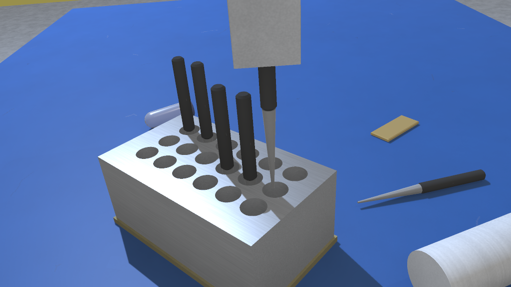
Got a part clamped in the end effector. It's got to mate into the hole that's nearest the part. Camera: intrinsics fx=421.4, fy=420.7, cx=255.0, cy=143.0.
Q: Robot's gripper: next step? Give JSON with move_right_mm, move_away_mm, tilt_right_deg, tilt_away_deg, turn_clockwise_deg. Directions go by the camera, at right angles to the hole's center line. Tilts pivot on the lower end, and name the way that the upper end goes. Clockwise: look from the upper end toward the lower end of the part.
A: {"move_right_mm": 1.0, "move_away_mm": 0.6, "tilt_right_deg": 0, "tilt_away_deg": 0, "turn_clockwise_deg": 0}
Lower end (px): [273, 187]
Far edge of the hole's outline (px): [274, 181]
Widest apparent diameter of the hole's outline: 27 px
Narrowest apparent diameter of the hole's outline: 16 px
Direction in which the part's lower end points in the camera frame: [0.06, 0.85, 0.52]
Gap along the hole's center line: 0.0013 m
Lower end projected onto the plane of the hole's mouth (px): [273, 190]
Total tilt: 0.0°
